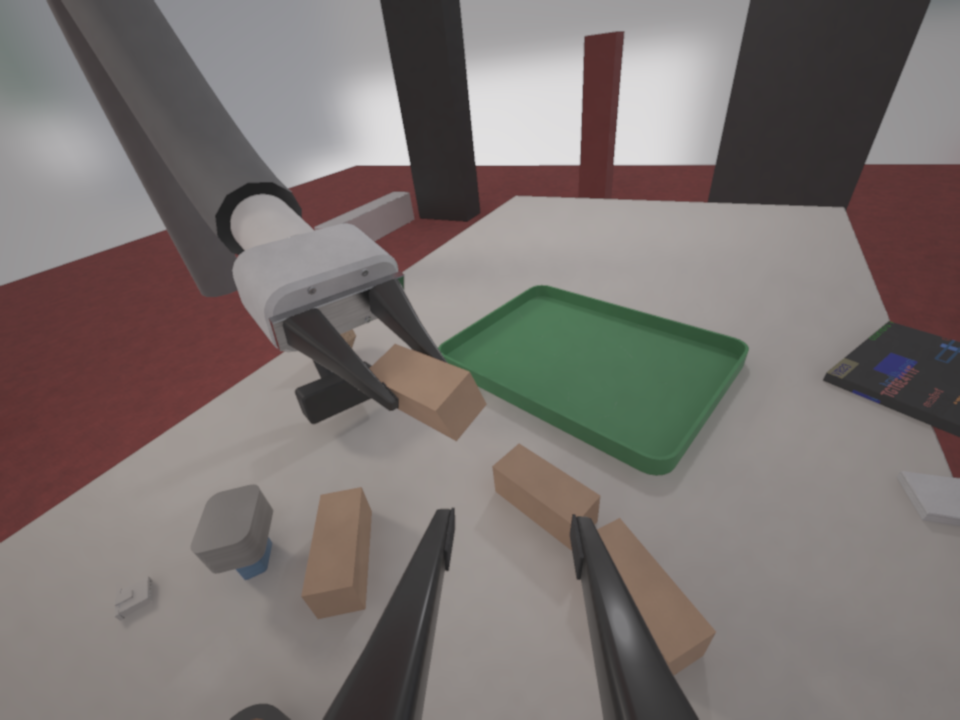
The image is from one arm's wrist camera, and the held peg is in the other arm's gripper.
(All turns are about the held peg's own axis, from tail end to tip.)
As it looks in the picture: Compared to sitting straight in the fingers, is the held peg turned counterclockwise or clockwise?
Counterclockwise
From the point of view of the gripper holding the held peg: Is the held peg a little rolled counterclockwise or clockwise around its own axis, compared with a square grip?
Clockwise
